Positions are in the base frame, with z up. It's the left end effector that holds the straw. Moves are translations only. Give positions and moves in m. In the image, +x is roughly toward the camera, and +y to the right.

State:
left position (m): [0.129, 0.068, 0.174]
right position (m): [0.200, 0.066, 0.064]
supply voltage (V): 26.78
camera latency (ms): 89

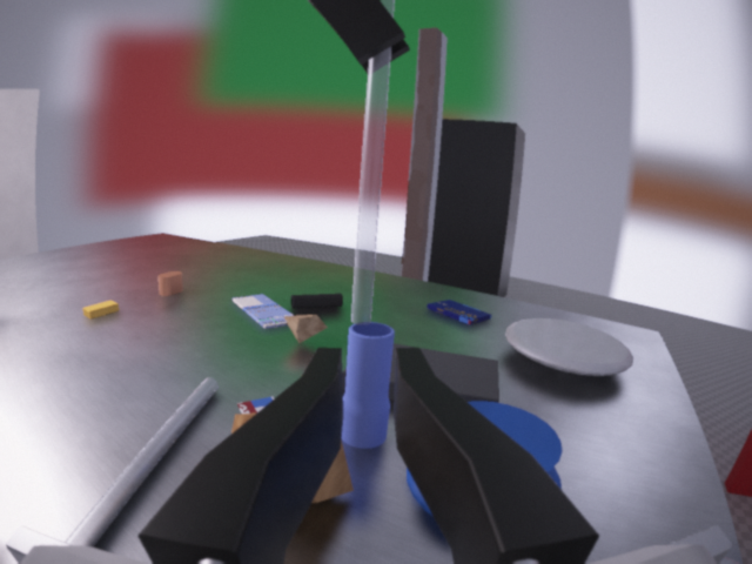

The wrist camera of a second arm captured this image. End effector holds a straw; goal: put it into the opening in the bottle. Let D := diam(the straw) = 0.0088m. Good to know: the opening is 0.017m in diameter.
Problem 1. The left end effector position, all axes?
[0.129, 0.068, 0.174]
